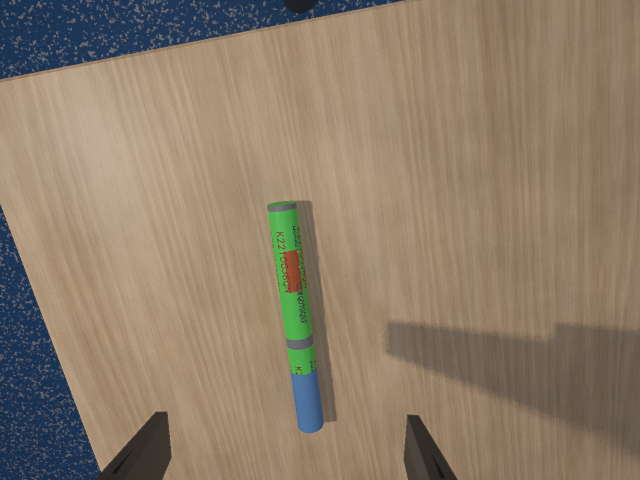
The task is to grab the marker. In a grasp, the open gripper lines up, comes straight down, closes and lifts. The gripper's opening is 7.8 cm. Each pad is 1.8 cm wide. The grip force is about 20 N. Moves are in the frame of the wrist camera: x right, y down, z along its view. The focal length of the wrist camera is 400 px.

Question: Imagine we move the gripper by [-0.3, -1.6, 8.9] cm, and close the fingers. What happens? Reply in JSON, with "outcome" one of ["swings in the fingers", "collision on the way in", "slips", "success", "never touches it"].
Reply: {"outcome": "never touches it"}

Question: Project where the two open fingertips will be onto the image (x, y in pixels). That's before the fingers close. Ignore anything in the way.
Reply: [223, 328] and [364, 330]

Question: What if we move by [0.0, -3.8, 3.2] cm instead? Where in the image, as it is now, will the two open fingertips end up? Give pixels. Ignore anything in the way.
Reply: [199, 305] and [388, 307]

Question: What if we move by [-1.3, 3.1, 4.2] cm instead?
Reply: [175, 458] and [354, 461]
